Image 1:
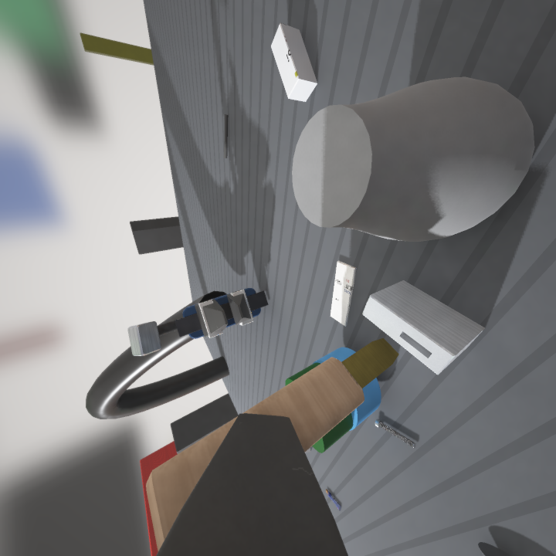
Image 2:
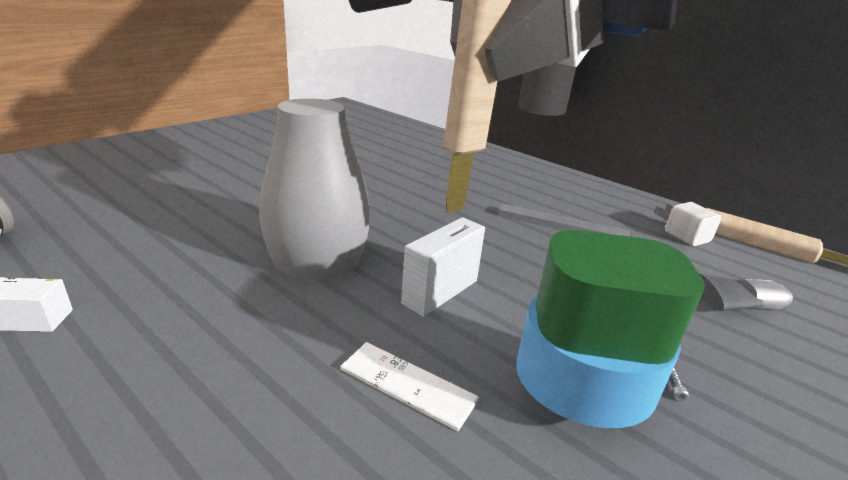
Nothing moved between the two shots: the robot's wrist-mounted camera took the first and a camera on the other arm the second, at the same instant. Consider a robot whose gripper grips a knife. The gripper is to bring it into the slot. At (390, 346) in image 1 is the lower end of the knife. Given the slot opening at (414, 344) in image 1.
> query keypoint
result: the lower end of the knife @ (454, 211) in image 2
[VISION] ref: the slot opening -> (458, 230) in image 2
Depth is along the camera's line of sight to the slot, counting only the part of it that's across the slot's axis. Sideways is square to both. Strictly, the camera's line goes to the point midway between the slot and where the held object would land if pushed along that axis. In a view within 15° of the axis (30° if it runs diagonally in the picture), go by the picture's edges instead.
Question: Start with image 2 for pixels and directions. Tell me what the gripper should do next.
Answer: Tilt the knife's tail end 2° left, pivoting on its tip. Turn it 11° counterclockwise, as seen from its tail end. Move the knife 3.4 mm right and 4.5 mm away from the camera. Then slide it straight in.

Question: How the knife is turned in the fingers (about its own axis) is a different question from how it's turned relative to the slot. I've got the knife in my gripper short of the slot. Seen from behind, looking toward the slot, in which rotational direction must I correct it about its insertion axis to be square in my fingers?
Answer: Counter-clockwise
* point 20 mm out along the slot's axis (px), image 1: (392, 360)
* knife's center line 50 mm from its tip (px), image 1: (318, 399)
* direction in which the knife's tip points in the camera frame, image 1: [0.83, -0.28, 0.49]
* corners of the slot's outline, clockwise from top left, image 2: (445, 233), (464, 224), (470, 227), (452, 236)
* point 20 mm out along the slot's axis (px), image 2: (462, 196)
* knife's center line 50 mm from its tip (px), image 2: (469, 115)
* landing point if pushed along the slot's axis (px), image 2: (451, 233)
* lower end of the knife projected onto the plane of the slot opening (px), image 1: (405, 336)
